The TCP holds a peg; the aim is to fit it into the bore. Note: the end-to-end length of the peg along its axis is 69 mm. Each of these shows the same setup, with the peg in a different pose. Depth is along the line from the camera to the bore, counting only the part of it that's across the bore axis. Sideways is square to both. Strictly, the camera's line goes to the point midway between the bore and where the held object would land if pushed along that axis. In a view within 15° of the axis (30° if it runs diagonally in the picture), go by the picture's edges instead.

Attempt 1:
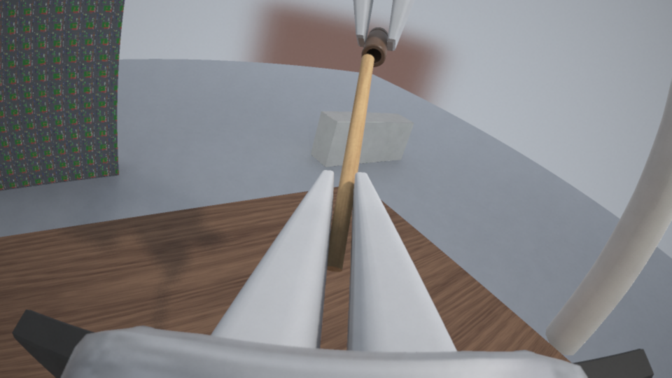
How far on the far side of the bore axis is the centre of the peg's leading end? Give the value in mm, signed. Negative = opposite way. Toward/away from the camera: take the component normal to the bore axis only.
0.5
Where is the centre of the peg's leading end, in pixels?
(367, 59)
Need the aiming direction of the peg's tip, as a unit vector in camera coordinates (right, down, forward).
[0.16, -0.86, 0.48]

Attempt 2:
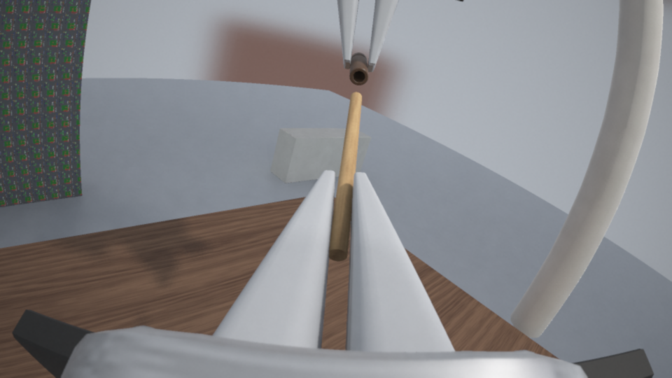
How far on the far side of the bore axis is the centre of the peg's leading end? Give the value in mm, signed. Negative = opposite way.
-1.2
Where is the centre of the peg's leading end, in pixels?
(356, 97)
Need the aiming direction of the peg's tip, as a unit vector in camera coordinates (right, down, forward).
[0.10, -0.66, 0.74]

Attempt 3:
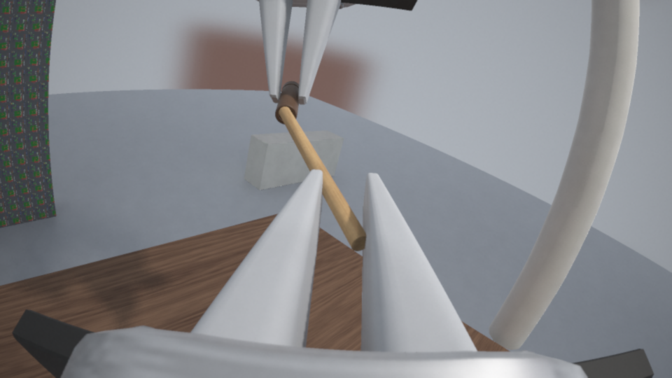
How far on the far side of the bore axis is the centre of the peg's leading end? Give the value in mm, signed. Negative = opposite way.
-2.3
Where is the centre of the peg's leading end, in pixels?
(284, 111)
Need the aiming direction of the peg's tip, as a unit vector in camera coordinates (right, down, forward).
[-0.34, -0.56, 0.76]

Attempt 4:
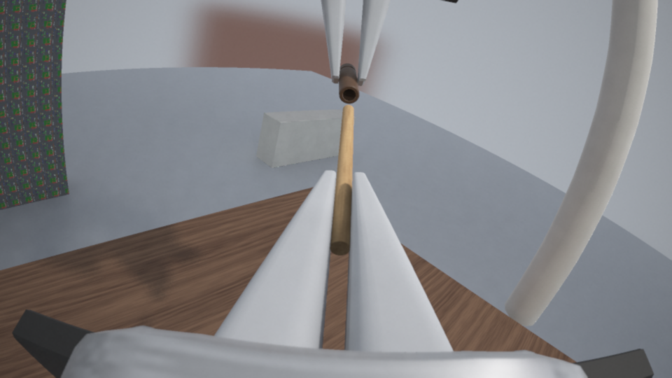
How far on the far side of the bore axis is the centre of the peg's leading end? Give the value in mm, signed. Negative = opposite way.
-0.8
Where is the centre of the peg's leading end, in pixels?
(348, 109)
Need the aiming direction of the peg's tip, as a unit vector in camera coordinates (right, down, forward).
[0.05, -0.58, 0.81]

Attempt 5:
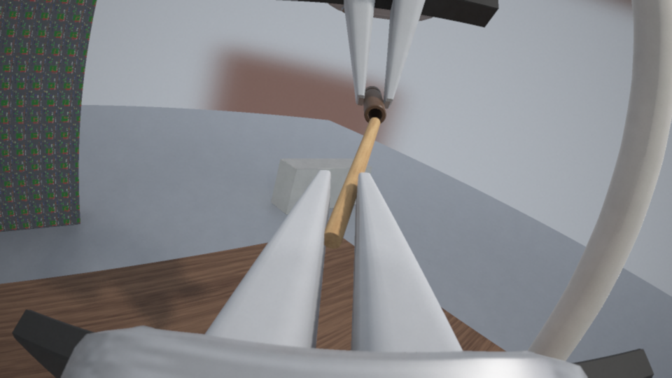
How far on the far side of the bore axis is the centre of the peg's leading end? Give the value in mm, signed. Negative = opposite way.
2.2
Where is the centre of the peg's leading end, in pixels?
(374, 122)
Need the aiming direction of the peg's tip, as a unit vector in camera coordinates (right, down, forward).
[0.22, -0.50, 0.84]

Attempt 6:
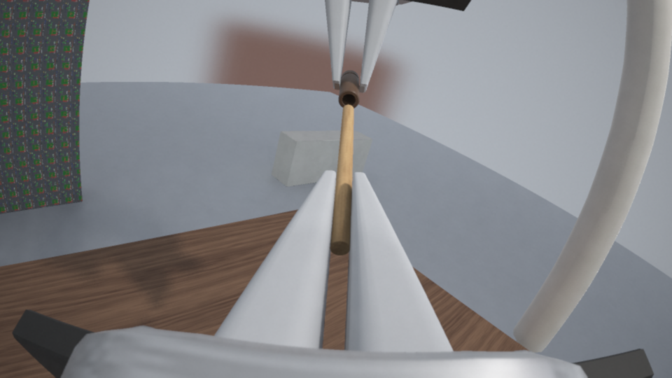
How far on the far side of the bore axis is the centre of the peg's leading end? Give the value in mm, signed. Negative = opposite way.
0.0
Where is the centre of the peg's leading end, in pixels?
(348, 109)
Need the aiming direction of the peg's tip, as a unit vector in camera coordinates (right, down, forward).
[0.05, -0.58, 0.81]

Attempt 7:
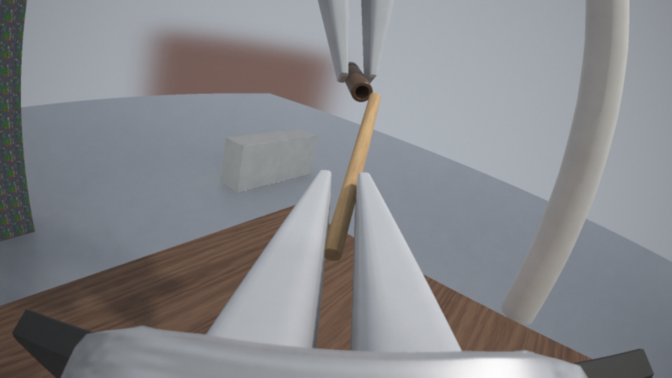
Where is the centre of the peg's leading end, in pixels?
(374, 97)
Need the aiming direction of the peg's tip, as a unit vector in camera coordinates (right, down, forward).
[0.21, -0.66, 0.72]

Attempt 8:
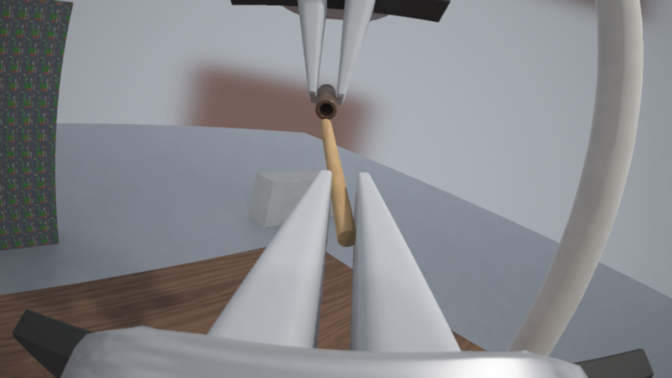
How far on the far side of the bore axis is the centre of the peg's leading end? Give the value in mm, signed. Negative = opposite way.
4.5
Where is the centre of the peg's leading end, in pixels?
(325, 124)
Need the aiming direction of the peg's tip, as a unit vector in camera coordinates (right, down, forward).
[-0.09, -0.49, 0.87]
